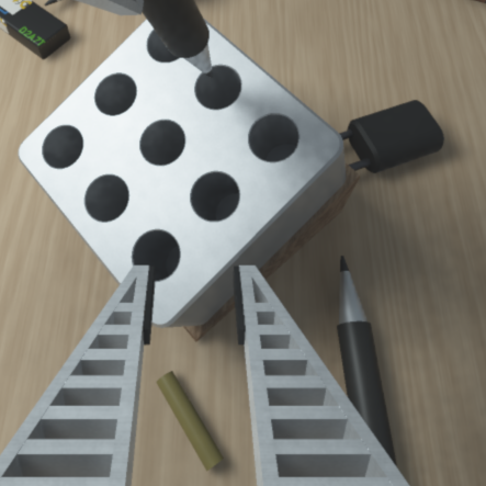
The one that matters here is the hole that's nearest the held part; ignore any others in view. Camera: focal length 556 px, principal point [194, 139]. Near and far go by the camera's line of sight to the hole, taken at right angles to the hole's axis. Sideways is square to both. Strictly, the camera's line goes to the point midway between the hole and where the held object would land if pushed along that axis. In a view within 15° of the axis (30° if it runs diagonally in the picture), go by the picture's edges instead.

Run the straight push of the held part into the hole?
Yes. It's lined up and straight, so slide it straight in.
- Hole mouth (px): [217, 87]
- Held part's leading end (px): [211, 76]
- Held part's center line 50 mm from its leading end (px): [171, 11]
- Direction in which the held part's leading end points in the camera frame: [0.27, 0.29, 0.92]
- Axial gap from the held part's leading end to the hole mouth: 11.3 mm
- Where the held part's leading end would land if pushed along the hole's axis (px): [217, 87]
